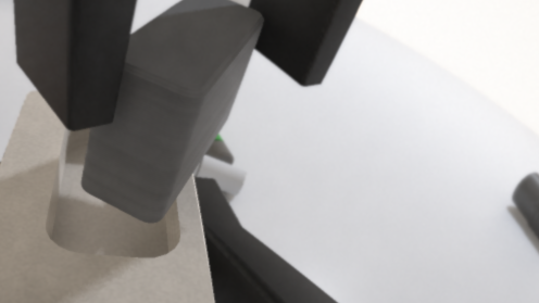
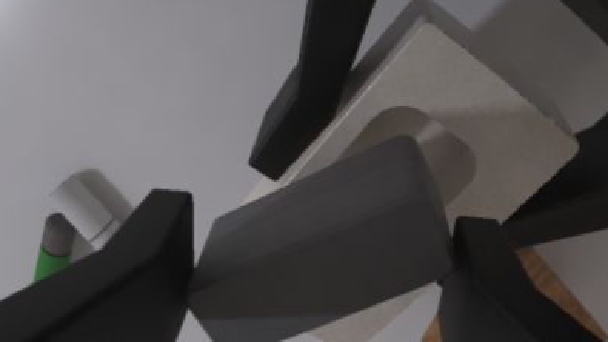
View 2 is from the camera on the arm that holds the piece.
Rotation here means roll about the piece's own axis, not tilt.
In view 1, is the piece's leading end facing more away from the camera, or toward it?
Away
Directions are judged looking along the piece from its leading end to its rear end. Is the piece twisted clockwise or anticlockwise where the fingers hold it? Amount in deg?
31° clockwise
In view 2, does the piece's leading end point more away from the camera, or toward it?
Away
